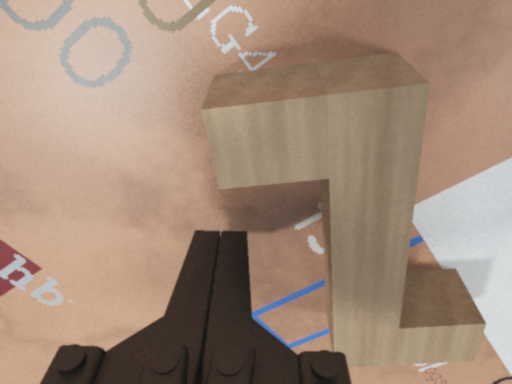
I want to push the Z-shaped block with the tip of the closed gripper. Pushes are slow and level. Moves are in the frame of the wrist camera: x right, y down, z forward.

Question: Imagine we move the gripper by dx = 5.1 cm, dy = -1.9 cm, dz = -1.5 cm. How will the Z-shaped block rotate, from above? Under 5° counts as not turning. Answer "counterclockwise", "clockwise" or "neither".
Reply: clockwise
